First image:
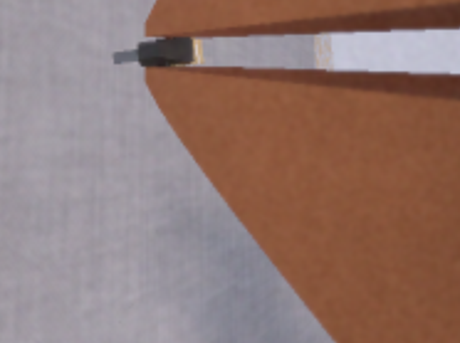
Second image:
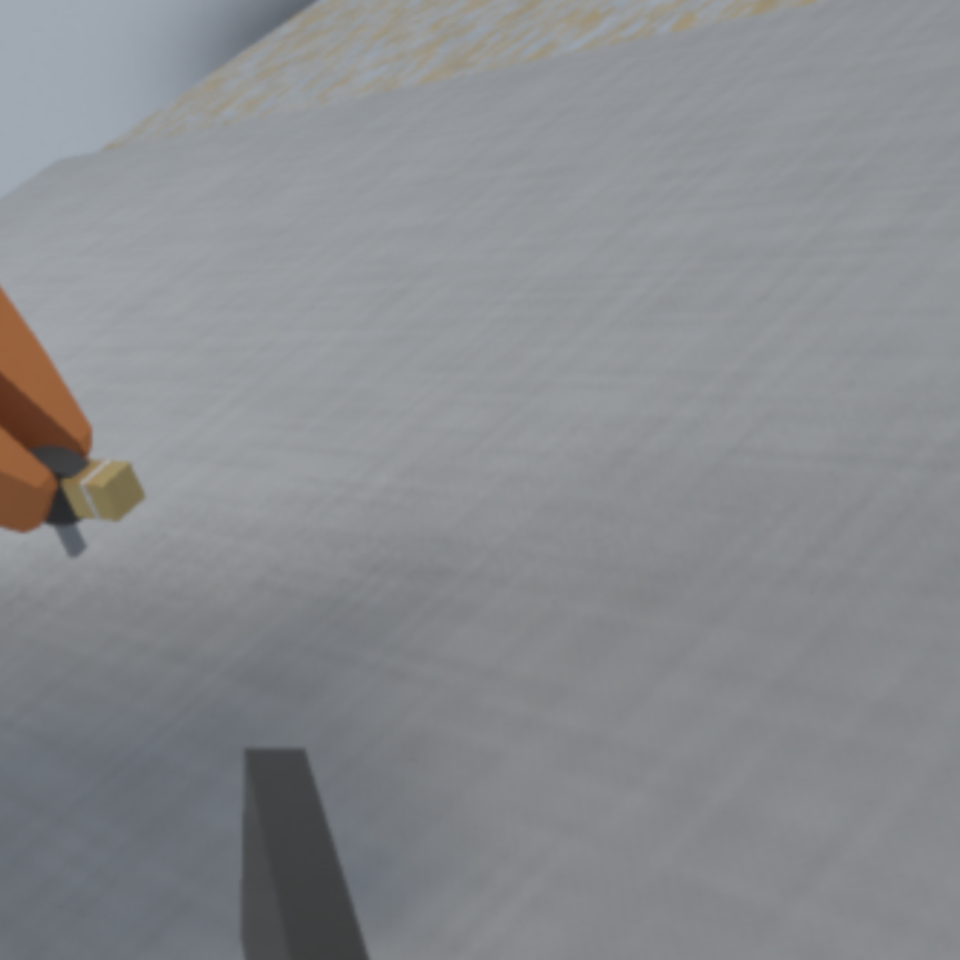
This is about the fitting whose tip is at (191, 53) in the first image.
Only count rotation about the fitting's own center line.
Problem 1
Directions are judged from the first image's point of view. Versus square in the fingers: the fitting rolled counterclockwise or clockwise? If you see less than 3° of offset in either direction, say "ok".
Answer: counterclockwise
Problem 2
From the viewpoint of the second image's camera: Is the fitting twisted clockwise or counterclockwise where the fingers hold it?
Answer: clockwise
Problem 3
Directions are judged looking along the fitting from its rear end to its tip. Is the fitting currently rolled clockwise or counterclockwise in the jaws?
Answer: counterclockwise
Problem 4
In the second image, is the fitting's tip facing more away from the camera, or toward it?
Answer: toward
